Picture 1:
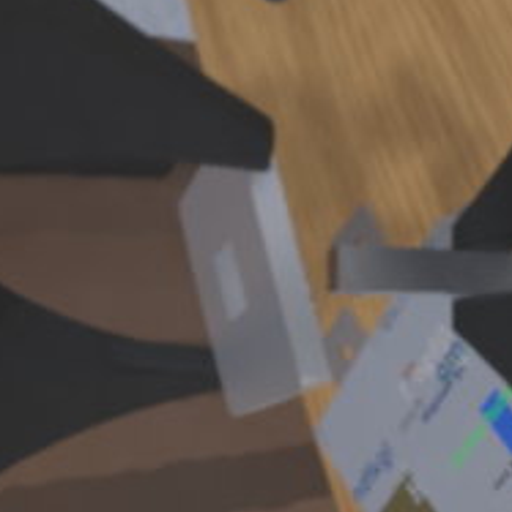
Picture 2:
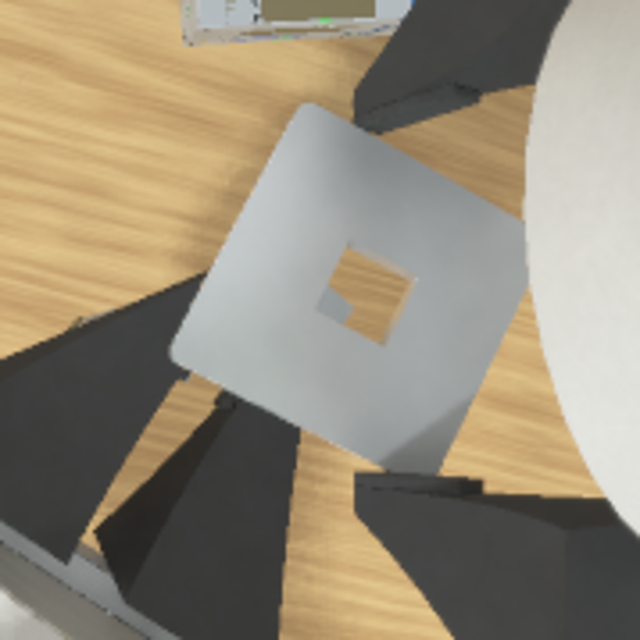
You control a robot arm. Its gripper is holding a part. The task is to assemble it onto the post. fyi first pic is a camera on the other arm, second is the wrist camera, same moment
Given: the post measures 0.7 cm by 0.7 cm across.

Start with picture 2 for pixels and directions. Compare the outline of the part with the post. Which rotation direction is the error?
Counterclockwise

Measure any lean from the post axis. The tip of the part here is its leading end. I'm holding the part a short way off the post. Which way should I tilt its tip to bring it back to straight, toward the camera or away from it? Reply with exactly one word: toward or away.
toward

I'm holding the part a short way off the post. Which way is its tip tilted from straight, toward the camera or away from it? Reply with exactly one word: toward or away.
away

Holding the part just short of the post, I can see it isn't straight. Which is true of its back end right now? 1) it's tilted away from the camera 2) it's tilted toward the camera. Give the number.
2

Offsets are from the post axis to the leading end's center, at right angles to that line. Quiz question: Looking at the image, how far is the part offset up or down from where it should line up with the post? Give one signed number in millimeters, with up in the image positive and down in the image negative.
+1.2 mm

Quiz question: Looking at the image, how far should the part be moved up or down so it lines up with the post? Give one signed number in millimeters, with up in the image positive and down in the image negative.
-1.2 mm

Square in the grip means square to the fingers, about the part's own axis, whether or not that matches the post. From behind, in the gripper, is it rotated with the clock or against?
with

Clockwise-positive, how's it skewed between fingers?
+27°

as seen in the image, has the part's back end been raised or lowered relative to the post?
it's been raised.

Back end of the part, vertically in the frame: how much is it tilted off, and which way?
3°, up

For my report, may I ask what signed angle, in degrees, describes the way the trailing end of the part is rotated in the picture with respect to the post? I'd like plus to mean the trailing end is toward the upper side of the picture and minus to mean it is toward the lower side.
+3°
